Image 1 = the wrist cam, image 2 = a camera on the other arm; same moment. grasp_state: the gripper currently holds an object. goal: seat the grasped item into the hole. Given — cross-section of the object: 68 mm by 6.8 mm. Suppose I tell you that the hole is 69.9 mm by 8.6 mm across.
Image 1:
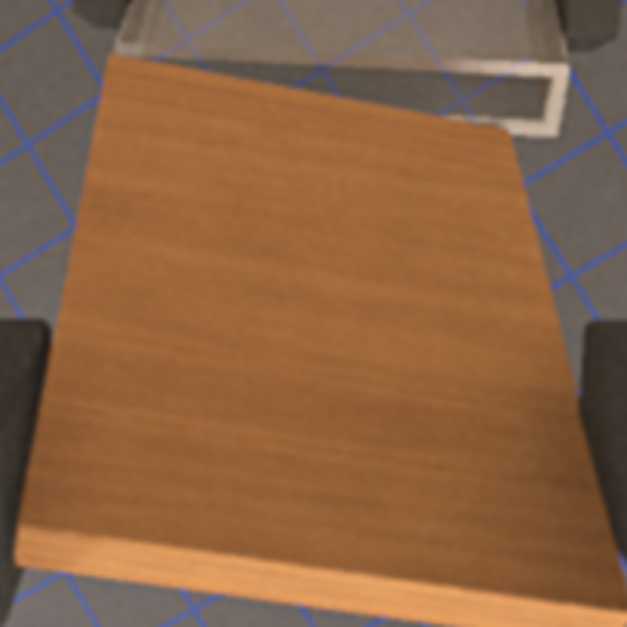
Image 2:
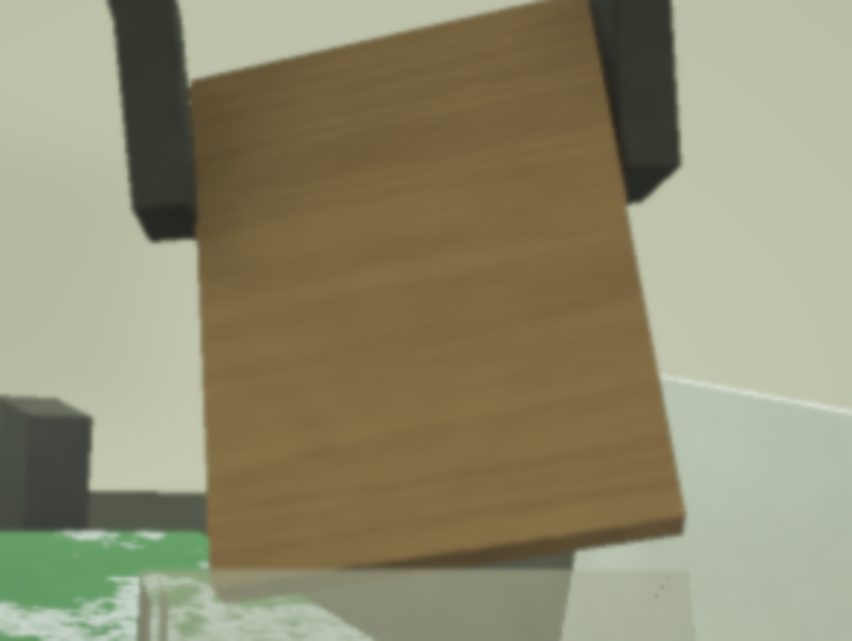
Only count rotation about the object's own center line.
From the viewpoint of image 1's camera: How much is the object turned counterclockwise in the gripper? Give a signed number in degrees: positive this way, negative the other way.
-12
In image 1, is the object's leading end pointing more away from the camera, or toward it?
Away
